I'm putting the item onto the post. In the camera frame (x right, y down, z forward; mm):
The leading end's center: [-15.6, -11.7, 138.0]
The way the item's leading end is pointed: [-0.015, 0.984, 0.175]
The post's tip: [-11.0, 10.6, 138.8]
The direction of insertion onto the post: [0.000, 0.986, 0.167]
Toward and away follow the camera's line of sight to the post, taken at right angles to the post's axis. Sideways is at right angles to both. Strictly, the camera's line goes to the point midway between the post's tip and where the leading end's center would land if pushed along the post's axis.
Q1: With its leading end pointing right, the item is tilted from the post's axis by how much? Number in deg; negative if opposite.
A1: -1
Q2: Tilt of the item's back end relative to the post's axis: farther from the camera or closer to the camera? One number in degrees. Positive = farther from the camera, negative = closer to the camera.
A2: -1
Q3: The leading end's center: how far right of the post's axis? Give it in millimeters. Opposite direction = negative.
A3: -4.2
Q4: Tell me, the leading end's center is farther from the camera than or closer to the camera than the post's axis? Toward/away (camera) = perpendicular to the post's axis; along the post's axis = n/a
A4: farther
